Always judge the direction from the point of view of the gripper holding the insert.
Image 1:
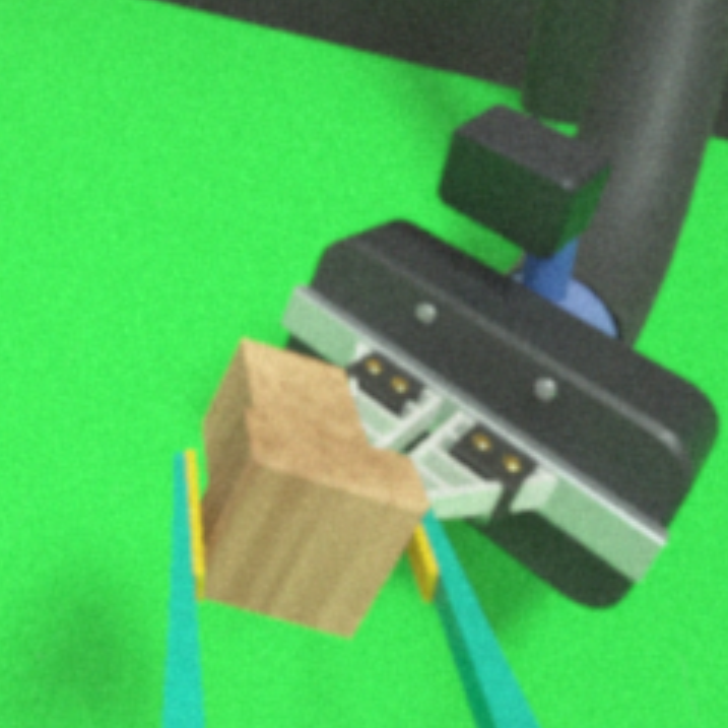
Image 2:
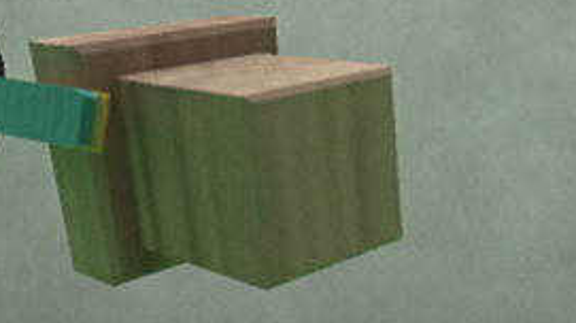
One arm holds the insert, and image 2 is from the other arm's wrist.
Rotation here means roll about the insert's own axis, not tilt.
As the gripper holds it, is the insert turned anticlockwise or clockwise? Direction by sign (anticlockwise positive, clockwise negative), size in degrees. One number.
-20

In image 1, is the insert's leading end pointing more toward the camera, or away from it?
Away

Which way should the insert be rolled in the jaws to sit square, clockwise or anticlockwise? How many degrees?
20° anticlockwise
